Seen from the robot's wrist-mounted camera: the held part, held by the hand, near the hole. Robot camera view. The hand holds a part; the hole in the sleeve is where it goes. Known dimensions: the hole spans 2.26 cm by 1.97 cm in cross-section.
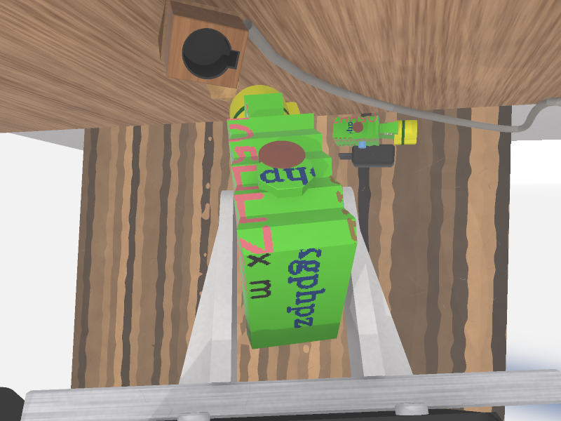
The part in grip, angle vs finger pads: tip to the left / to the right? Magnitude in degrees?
Left, 6 degrees

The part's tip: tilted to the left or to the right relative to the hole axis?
Right

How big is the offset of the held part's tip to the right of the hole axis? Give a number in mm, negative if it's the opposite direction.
9

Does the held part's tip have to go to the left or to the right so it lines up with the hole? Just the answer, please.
Left

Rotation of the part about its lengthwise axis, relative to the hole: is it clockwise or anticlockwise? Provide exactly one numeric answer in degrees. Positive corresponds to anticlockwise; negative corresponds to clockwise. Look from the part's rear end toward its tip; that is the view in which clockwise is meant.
16

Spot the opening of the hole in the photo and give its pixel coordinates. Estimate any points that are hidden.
(207, 54)

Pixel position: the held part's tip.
(258, 110)

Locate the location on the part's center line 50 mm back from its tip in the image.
(281, 224)

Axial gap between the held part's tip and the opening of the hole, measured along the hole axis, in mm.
60 mm

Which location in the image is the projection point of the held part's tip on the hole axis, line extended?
(231, 119)

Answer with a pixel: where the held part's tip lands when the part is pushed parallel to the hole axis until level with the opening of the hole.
(227, 48)

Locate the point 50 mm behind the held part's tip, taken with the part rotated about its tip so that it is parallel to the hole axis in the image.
(308, 211)

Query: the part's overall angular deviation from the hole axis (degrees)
8 degrees

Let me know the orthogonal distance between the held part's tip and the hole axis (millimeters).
9 mm
